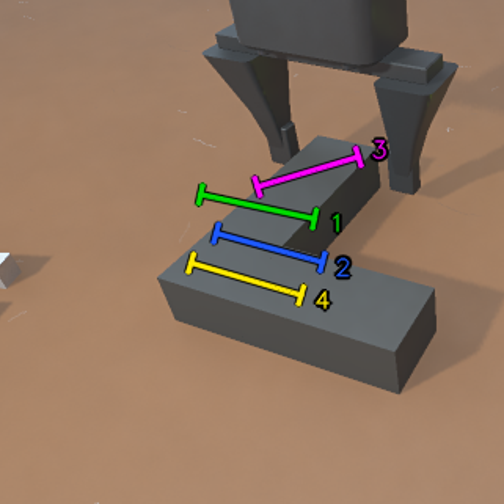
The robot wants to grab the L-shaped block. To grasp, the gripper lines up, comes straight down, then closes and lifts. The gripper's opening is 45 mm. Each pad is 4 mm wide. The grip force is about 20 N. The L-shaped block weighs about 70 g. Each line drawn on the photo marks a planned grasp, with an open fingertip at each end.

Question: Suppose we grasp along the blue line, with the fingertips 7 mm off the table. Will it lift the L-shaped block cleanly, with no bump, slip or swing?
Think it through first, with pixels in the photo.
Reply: Open fingertips: (216, 233) and (322, 262)
Way in: clear.
The fingers overlap it by 12 mm from their tips.
Width at the pads: 26 mm
Once gripped, the pads press on it head-on.
Weight: about 70 g
Center of mass: (302, 255), 14 mm horizontally from the middle of where it's gripped
The pads can hold that.
Answer: Yes
